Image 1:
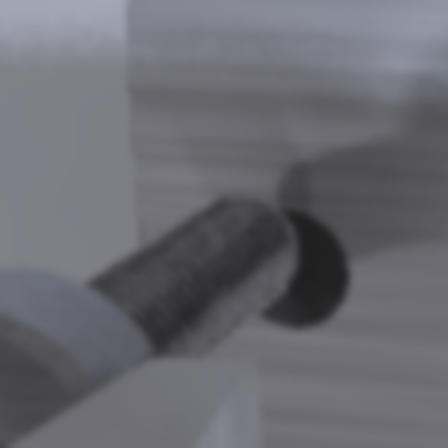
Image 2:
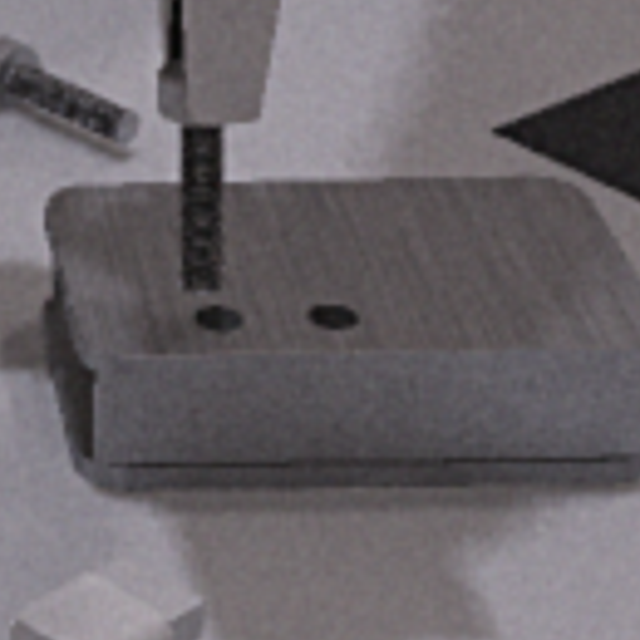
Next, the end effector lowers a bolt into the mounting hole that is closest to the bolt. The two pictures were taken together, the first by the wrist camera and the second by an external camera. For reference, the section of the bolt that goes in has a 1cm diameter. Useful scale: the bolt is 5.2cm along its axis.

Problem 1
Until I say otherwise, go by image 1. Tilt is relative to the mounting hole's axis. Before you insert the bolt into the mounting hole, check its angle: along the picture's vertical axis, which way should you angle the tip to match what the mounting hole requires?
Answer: Up
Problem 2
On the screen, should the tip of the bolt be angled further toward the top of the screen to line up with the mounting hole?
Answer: Yes
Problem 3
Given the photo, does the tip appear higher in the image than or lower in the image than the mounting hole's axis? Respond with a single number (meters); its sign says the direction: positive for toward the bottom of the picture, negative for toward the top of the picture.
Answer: -0.0044
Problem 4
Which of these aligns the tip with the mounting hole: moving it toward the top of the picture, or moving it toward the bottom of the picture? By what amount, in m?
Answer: 0.0044 m down
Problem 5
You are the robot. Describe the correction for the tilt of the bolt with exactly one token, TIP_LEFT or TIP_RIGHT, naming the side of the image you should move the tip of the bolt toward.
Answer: TIP_RIGHT
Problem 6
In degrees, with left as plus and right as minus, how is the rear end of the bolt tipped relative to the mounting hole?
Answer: -6°
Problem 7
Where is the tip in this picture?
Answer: x=244, y=248
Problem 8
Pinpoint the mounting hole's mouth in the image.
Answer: x=291, y=269
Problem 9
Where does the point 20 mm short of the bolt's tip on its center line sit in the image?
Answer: x=158, y=313
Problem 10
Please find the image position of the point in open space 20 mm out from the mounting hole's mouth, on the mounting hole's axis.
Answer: x=192, y=340
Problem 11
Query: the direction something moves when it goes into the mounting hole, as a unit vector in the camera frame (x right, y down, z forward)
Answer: [0.21, -0.25, 0.94]
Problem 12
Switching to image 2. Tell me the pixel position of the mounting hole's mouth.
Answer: x=219, y=318
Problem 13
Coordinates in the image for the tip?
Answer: x=201, y=286
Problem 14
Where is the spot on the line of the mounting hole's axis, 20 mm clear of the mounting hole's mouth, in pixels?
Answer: x=223, y=240
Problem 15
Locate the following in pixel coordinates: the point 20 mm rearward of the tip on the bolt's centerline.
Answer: x=201, y=204
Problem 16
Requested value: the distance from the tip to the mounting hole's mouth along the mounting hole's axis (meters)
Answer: 0.0086
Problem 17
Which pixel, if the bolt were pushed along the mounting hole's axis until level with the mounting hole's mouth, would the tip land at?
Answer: x=199, y=320
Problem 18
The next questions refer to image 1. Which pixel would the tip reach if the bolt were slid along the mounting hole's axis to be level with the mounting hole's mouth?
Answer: x=284, y=222
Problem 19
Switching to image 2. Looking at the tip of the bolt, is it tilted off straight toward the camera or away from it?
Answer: Toward
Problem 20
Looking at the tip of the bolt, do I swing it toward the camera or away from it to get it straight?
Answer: Away
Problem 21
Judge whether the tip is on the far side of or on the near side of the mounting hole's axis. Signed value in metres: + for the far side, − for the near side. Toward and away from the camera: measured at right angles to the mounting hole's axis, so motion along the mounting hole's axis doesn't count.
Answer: -0.0013
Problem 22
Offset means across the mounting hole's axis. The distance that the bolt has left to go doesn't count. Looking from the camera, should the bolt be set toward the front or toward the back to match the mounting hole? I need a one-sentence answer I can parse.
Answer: It should be set toward the back.
